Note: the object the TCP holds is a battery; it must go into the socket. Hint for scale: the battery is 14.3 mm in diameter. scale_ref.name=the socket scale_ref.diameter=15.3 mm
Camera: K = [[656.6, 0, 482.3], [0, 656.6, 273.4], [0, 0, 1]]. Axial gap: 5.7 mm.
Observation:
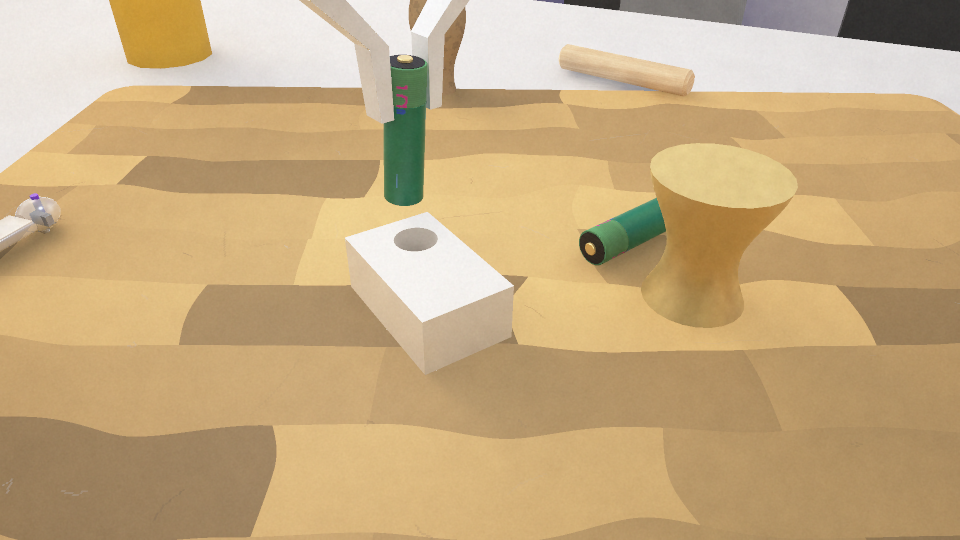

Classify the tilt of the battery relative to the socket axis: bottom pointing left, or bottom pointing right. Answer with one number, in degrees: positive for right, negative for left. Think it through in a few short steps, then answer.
Bottom at [403, 196]
50 mm back along its center line: [405, 61]
If it were straight, that would be at [394, 59]
The difference has a component of 10.5 px right
At about 3.13 px/mm, that's 10.5 / 3.13 = 3.4 mm
Its upper end leans asin(3.4 / 50) = 4° that way, so its bottom points left
Answer: -4
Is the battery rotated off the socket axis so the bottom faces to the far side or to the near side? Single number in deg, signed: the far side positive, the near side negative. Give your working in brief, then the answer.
If it were straight, the battery would be seen about 61° from end-on
It's seen about 60° from end-on
Its upper end leans 61 - 60 = 1° to the near side, so its bottom points to the far side
Answer: 1
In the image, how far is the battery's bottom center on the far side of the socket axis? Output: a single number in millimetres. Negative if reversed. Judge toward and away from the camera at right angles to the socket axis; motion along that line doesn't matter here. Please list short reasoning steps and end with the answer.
Bottom at [403, 196], socket at [415, 239]
Gap along the axis ≈ 5.7 mm
Pushed straight in, it lands at [404, 210]
Its miss has a component of 29.3 px to the far side
Scale that way ≈ 1.45 px/mm
Offset = 29.3 / 1.45 = 20.2 mm
Answer: 20.2
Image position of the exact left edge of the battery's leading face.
[384, 196]
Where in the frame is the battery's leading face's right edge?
[423, 196]
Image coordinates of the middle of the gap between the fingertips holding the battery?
[404, 110]
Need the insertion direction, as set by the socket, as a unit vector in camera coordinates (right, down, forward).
[-0.01, 0.81, 0.58]
